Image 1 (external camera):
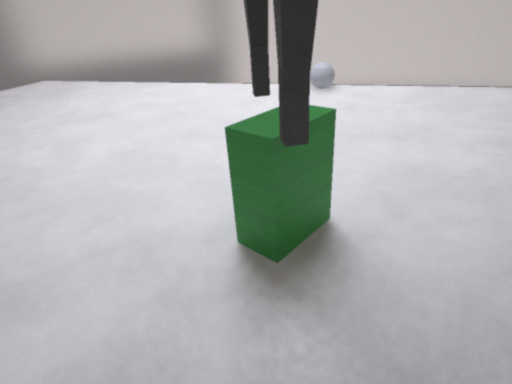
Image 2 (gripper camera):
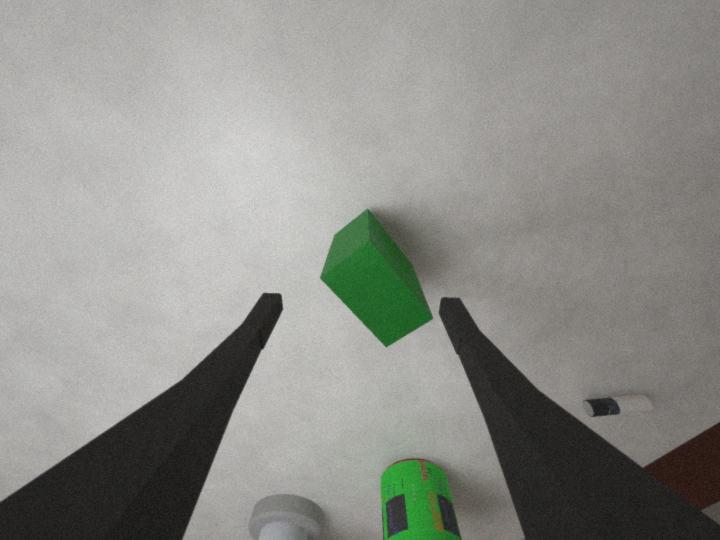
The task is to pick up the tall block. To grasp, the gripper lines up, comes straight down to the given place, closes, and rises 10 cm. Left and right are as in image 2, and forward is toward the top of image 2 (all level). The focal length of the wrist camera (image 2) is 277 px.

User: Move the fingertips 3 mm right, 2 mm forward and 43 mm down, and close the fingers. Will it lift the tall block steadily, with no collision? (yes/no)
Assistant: yes

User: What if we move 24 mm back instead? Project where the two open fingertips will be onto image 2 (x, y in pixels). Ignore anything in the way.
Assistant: [287, 339] and [434, 343]

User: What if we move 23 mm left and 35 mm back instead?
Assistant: [250, 356] and [391, 359]
